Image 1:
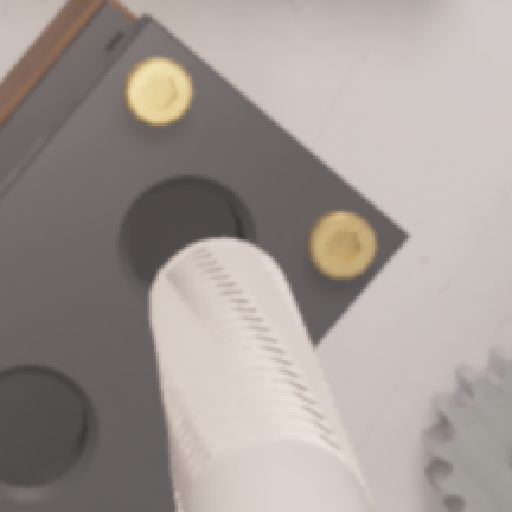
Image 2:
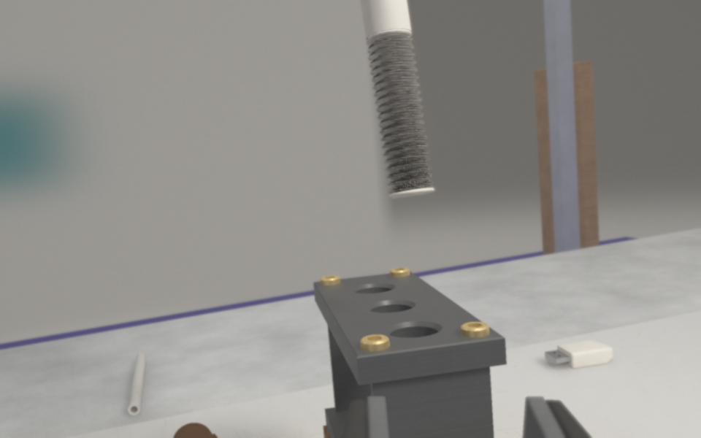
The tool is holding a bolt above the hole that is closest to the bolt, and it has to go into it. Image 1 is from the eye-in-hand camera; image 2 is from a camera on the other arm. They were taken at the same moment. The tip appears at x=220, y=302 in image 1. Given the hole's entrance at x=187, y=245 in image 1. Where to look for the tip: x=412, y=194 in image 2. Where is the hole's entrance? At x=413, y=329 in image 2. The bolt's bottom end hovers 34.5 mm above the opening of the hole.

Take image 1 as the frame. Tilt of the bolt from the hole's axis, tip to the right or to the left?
Right

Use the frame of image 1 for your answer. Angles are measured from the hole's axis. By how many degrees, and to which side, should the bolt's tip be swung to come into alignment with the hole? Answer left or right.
4 degrees, left

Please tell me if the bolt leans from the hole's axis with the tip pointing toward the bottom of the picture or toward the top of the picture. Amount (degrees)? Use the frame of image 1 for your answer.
Up, 8°

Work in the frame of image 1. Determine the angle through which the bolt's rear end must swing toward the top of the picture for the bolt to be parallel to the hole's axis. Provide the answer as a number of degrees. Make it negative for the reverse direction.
8

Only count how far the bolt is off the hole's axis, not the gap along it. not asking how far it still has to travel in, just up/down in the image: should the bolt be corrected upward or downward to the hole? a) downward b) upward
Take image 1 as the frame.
a

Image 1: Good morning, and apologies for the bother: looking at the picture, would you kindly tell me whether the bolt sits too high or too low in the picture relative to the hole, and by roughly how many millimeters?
Too high, by 1 mm
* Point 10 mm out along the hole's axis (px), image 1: x=201, y=262
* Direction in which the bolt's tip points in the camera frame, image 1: [0.00, -0.26, 0.96]
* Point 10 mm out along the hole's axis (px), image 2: x=410, y=291
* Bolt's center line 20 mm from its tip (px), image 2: x=400, y=116
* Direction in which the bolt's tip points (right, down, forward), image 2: [0.14, 0.99, -0.02]
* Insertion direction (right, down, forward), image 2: [0.08, 0.99, 0.12]
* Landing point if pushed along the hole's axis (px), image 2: x=421, y=327
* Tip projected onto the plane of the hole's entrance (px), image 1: x=168, y=235

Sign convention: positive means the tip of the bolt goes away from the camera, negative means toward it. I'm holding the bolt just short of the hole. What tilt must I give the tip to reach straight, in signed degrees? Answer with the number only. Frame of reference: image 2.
8

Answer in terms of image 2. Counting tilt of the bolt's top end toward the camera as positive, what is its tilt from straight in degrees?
-8°
